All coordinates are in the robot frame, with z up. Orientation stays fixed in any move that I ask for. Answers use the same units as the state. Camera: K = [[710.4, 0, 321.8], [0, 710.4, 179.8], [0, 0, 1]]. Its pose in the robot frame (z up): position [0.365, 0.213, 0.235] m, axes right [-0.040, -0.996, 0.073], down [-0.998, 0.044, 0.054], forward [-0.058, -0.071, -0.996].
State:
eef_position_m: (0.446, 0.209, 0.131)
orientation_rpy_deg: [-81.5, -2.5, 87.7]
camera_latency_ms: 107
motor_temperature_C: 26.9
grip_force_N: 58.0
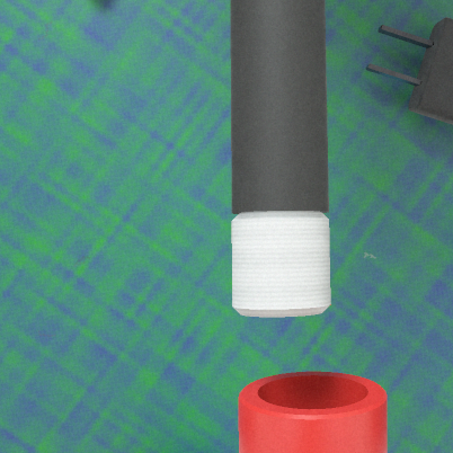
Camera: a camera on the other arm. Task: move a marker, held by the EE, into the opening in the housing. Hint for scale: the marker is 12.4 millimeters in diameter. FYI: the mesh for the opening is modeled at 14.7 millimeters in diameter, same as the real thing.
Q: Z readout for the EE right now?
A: 0.131 m
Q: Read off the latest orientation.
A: [-81.5, -2.5, 87.7]
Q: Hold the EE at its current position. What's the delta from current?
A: (0.000, 0.000, 0.000)
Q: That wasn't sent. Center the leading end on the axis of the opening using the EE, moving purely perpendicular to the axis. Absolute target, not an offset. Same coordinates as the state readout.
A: (0.446, 0.205, 0.127)
